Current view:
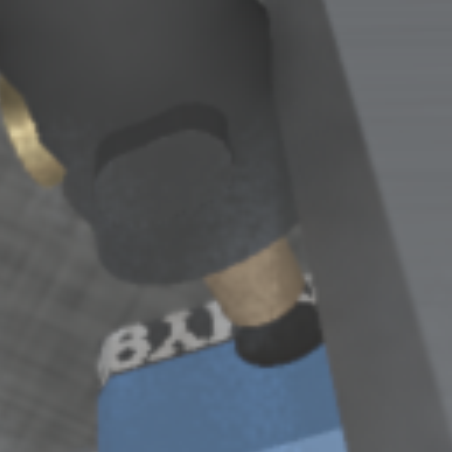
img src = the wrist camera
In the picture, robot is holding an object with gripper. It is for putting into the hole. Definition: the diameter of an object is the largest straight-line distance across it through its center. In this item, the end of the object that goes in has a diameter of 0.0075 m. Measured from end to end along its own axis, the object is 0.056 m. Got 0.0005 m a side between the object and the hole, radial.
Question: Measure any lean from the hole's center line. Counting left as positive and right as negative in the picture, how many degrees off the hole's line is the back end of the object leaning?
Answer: 6°
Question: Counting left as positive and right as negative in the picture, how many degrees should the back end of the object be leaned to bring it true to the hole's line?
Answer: -6°
